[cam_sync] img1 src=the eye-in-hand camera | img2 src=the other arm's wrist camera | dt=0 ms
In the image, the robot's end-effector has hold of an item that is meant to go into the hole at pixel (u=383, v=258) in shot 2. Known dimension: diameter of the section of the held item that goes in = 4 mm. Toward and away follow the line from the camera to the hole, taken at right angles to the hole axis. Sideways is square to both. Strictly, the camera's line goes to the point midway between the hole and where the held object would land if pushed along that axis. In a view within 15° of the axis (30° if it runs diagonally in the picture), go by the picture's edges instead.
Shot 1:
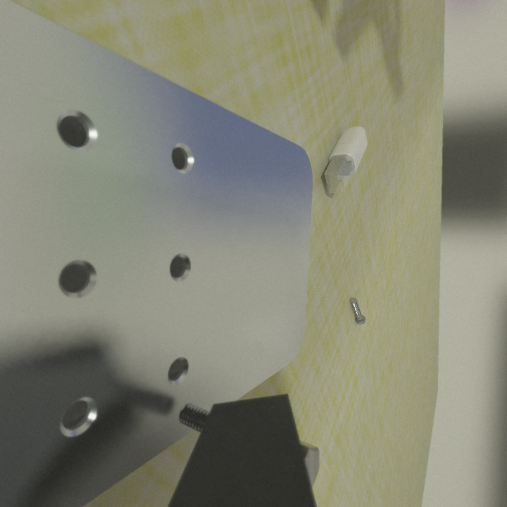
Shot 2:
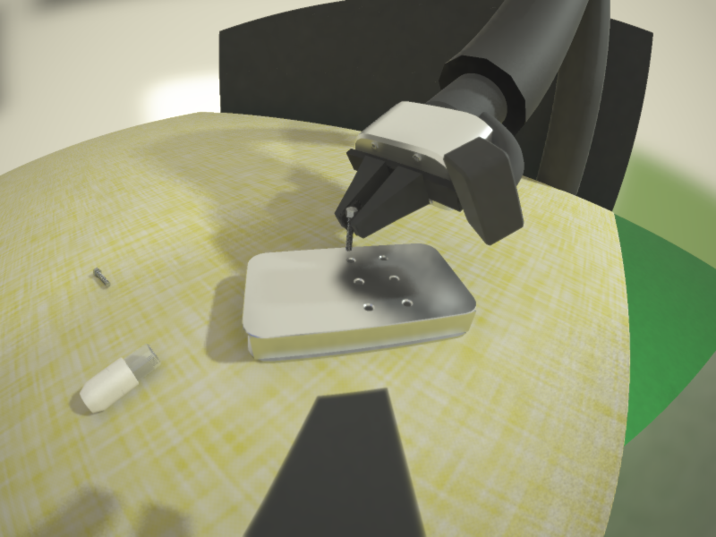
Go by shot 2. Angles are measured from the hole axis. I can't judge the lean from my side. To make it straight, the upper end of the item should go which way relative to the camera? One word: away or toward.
away

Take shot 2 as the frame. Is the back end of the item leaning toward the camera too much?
Yes

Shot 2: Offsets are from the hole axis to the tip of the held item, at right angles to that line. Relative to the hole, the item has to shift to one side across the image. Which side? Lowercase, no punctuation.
right

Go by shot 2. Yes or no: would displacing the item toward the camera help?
Yes
